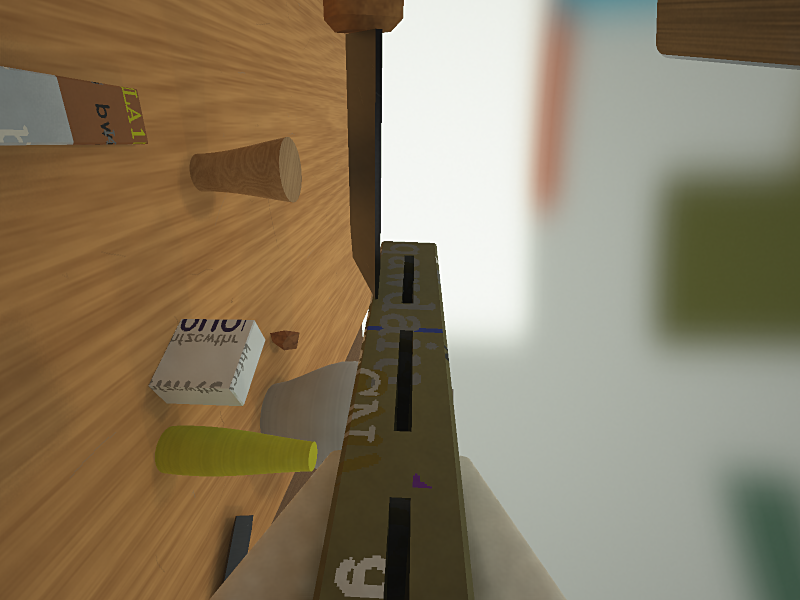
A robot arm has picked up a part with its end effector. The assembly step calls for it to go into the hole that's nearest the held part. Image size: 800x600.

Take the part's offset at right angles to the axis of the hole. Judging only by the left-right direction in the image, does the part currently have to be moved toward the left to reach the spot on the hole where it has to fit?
No

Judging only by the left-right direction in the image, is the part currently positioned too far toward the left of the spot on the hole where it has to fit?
Yes

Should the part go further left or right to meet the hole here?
right

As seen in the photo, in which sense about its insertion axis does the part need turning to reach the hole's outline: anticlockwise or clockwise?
clockwise

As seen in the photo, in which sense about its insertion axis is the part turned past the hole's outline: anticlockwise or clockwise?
anticlockwise

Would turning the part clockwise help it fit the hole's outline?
Yes.
